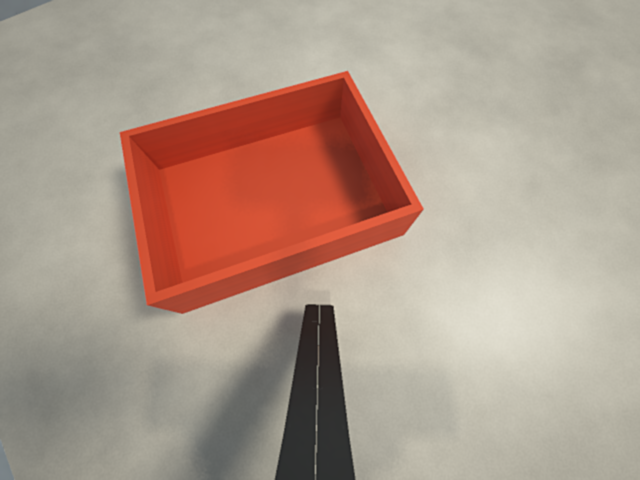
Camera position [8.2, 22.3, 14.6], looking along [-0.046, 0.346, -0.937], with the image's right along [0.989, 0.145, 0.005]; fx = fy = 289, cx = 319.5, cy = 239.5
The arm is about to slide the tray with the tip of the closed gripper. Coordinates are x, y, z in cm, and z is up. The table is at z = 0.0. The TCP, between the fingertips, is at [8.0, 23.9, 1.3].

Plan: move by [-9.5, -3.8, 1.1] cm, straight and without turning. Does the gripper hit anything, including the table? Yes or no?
No
